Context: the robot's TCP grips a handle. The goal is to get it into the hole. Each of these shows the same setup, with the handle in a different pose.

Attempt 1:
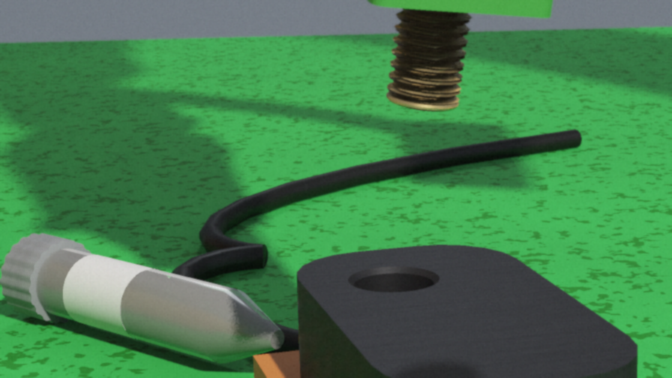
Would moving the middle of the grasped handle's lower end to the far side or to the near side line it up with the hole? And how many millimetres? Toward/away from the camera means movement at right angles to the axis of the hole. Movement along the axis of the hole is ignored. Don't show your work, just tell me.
2 mm to the far side
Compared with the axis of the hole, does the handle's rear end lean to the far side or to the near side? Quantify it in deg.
4° to the near side
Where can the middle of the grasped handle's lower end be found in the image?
[421, 102]

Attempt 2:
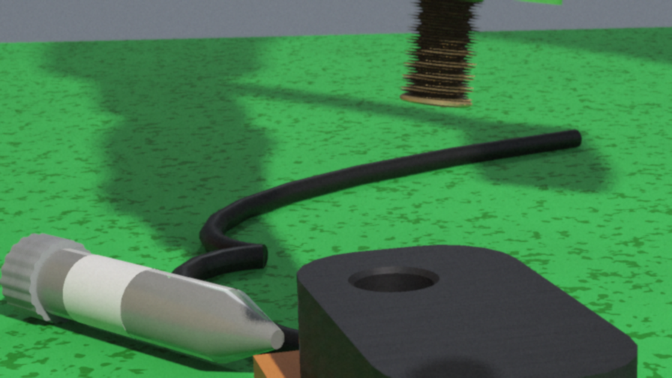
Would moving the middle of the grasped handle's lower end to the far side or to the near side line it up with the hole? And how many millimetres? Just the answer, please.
2 mm to the far side
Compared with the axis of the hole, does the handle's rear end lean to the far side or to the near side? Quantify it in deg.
5° to the far side
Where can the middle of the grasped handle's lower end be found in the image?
[435, 103]

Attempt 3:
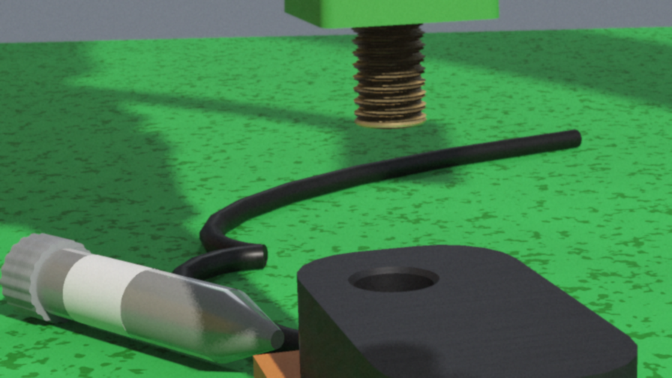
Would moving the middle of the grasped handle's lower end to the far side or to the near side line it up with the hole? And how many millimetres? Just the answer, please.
0 mm
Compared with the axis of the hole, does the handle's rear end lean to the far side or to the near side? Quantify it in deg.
0°
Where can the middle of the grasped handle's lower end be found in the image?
[390, 123]

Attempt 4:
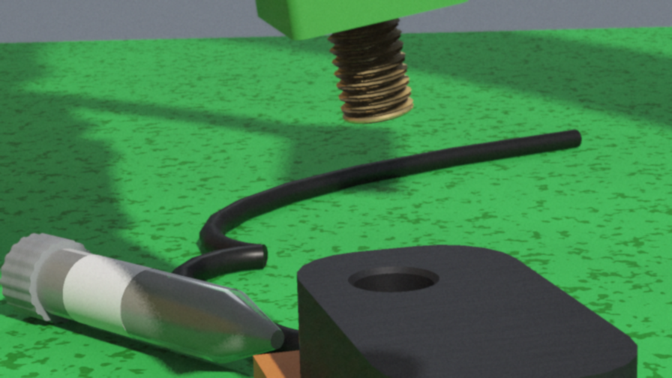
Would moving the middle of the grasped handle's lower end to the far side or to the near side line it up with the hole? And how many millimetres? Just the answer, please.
0 mm
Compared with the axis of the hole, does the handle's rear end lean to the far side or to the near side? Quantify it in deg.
5° to the near side
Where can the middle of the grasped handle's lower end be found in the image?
[378, 113]

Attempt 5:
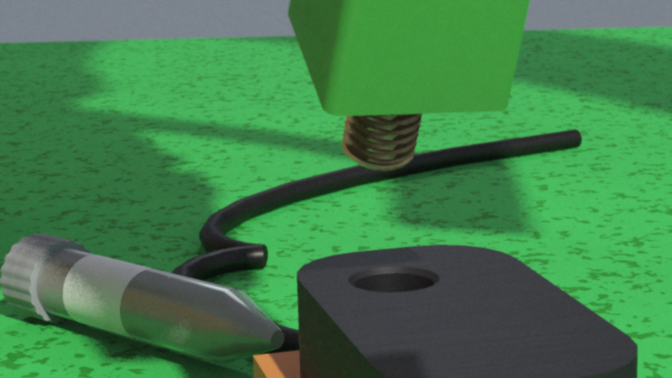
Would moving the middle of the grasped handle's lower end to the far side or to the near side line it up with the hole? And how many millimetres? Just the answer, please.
4 mm to the far side
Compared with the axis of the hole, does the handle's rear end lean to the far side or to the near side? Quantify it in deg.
26° to the near side
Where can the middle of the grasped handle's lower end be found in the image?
[377, 149]

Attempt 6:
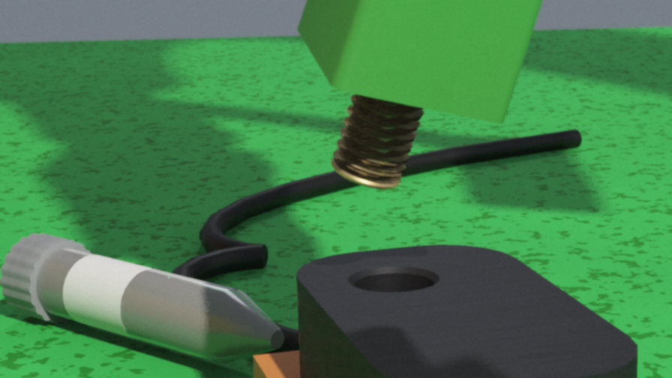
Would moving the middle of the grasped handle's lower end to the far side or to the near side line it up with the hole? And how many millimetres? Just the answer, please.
3 mm to the far side
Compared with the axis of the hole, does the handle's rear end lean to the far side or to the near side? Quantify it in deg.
9° to the near side
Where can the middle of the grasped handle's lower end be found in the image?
[364, 173]

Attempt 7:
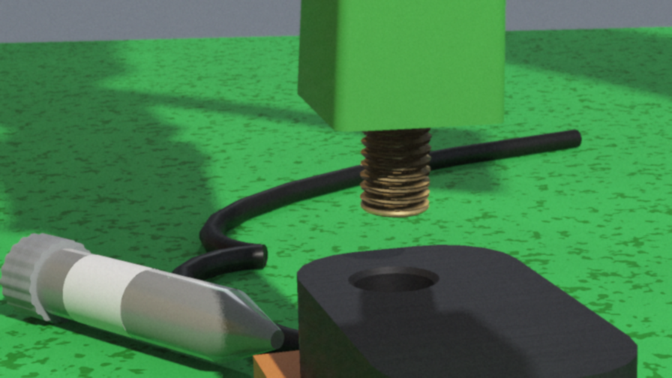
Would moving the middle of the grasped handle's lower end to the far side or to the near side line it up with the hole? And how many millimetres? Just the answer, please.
6 mm to the near side
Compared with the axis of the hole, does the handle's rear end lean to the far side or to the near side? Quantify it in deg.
4° to the near side
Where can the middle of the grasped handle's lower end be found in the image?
[394, 207]

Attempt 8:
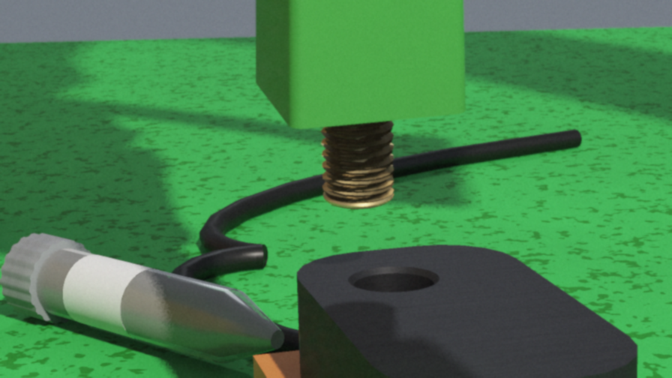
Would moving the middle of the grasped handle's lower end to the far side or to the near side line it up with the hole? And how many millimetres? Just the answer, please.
2 mm to the near side
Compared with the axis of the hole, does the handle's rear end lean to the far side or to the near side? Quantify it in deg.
8° to the near side
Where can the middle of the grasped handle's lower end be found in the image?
[358, 197]
